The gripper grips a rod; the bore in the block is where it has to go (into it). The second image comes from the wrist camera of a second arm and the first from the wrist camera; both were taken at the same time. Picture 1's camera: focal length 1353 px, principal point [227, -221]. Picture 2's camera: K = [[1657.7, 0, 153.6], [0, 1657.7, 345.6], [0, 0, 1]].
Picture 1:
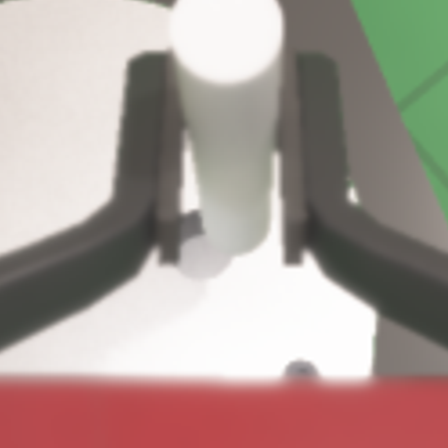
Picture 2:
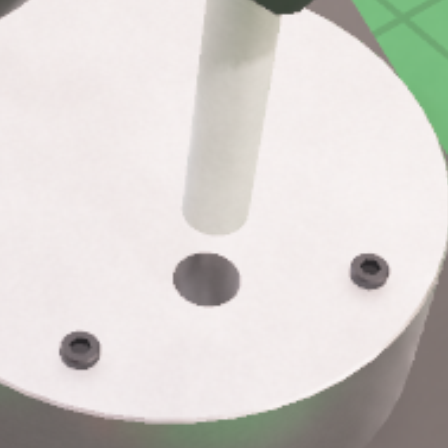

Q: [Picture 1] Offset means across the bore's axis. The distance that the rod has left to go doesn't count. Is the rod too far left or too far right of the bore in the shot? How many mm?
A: Right, 4.2 mm
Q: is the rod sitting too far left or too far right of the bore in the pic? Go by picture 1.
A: too far right
